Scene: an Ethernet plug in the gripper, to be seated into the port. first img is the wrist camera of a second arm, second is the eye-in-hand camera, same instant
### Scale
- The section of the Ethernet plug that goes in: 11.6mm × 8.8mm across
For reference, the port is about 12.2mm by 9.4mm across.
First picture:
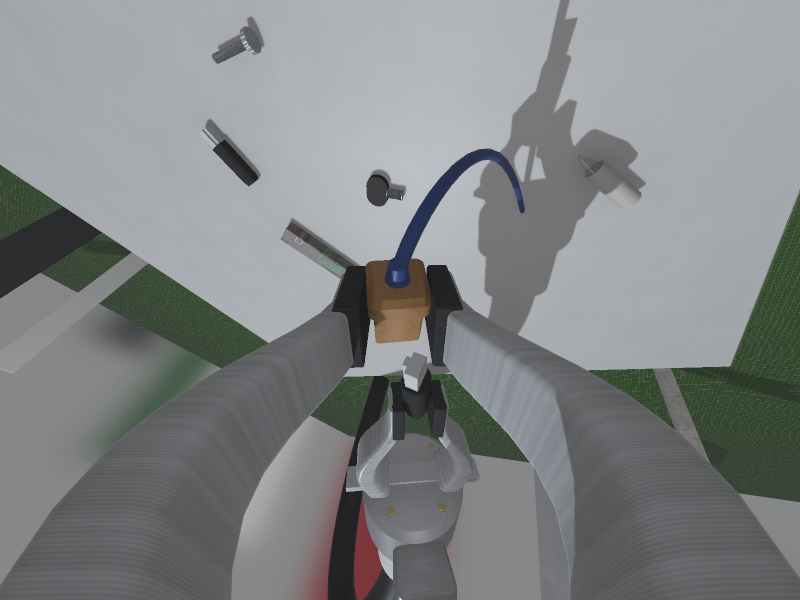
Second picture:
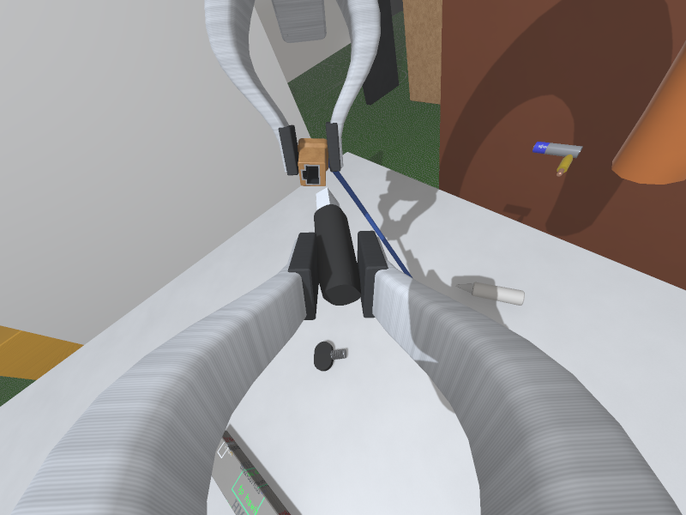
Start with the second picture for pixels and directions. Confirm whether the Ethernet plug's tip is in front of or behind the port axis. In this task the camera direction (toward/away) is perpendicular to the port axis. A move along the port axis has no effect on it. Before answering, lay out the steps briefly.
The second picture: tip at (327, 198), port at (312, 175)
The first picture: tip at (415, 364), port at (395, 322)
Let g be the gap along the axis, d the offset away from the second picture's camera, and s the offset to the right in the second picture
s ≈ 8.7 mm
In the second picture it looks 10.1 mm out along the axis: 0.58 g + 0.81 d - 0.04 s = 10.1
In the first picture it looks 18.2 mm out along the axis: 0.52 g - 0.84 d - 0.18 s = 18.2
Solving: g = 27.3 mm, d = -6.6 mm
So: in front

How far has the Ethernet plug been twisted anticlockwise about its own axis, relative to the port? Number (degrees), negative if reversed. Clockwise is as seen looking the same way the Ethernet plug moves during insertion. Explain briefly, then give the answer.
Across its tip, its midline runs from (320, 202) to (335, 194)
Matched to the port, that would run from (319, 198) to (336, 198)
So it's rolled about 32° anticlockwise
So: 32

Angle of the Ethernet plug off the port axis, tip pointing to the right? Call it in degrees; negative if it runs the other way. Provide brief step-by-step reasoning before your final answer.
Tip at (327, 198)
50 mm back along its center line: (339, 280)
If it were straight, that would be at (327, 286)
The difference has a component of 11.2 px to the right
At about 2.68 px/mm, that's 11.2 / 2.68 = 4.2 mm
Its rear end leans asin(4.2 / 50) = 5° that way, so its tip points to the left
So: -5

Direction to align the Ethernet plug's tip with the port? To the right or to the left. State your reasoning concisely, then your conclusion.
Tip at (327, 198), port at (312, 175)
Gap along the axis ≈ 27.5 mm
Pushed straight in, it lands at (327, 166)
Its miss has a component of 15.1 px to the right
Scale that way ≈ 1.72 px/mm
Offset = 15.1 / 1.72 = 8.8 mm
So: left

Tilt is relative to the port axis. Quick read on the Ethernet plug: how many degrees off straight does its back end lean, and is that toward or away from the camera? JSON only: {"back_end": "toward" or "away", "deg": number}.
{"back_end": "toward", "deg": 5}

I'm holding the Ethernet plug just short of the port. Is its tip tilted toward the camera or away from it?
Away from the camera.
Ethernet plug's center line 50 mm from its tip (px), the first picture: (416, 403)
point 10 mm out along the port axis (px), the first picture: (394, 335)
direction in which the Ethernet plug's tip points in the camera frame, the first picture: [-0.06, -0.64, -0.76]
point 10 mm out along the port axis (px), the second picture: (311, 185)
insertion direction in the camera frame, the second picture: [-0.04, -0.82, 0.57]
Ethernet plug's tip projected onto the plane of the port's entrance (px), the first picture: (422, 335)
